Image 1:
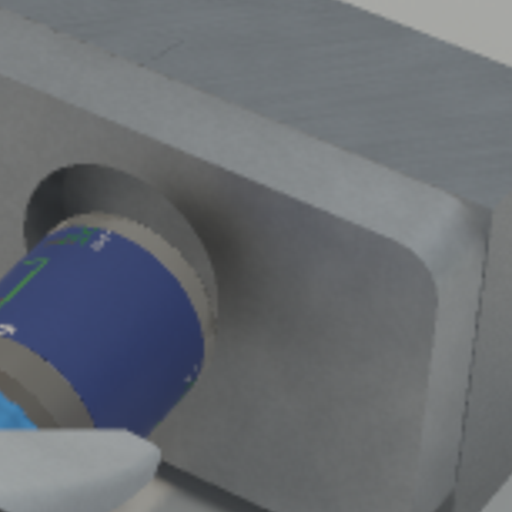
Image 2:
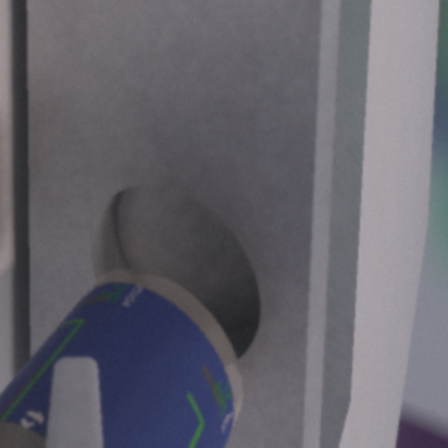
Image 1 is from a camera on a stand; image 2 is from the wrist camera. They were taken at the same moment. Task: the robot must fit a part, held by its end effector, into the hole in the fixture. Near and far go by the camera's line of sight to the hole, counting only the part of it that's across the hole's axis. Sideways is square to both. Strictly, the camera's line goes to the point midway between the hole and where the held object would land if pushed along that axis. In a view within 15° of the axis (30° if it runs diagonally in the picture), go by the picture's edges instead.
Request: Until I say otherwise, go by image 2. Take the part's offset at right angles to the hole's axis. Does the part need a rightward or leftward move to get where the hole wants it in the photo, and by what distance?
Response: Leftward, 4.2 mm

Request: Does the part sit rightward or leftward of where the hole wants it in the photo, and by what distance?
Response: Rightward, 4.2 mm

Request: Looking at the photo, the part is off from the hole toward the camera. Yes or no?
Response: No

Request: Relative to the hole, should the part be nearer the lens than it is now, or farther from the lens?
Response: Nearer

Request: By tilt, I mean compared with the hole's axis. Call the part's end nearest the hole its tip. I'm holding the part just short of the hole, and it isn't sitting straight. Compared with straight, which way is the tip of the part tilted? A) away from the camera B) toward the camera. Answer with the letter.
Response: B

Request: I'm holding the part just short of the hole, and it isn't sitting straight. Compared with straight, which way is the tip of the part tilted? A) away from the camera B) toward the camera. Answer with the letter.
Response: B
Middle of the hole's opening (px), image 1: (119, 266)
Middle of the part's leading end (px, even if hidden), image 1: (135, 294)
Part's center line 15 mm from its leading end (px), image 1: (64, 367)
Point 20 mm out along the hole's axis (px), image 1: (18, 358)
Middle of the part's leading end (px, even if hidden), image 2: (164, 342)
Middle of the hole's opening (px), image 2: (169, 276)
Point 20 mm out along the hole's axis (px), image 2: (91, 381)
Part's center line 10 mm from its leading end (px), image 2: (126, 402)
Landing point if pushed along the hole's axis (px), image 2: (181, 317)
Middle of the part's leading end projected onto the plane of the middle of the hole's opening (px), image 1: (160, 270)
